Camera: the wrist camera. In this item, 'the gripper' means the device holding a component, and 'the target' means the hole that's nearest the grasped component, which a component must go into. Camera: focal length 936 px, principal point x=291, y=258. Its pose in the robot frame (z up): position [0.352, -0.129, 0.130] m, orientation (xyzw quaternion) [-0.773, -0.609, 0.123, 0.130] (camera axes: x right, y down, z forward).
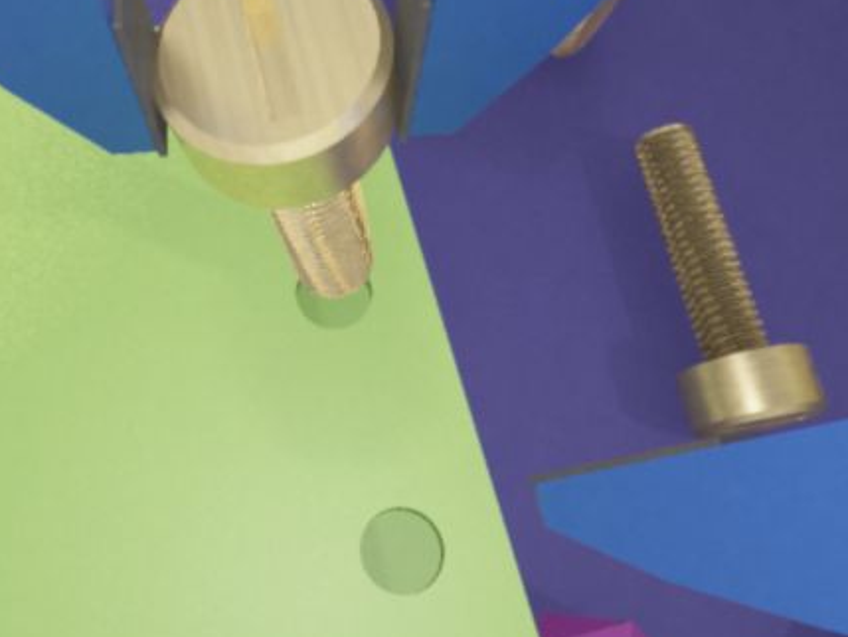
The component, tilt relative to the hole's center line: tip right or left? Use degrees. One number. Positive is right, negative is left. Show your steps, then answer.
Tip at x=334, y=261
50 mm back along its center line: x=281, y=90
If it were straight, that would be at x=339, y=84
The difference has a component of 58.3 px left
At about 10.14 px/mm, that's 58.3 / 10.14 = 5.7 mm
Its rear end leans asin(5.7 / 50) = 7° that way, so its tip points right
Answer: 7

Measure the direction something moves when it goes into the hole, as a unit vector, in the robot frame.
[0.00, 0.00, -1.00]

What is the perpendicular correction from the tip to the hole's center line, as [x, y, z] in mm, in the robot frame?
[0.9, -0.2, 0.0]
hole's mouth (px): x=333, y=292
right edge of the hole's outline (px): x=372, y=293
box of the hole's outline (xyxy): [295, 256, 371, 328]
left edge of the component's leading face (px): x=296, y=262
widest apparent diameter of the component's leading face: 77 px
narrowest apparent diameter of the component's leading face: 72 px
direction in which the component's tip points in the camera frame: [0.15, 0.34, 0.93]
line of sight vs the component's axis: 21°
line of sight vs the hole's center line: 19°
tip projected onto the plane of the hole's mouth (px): x=333, y=287
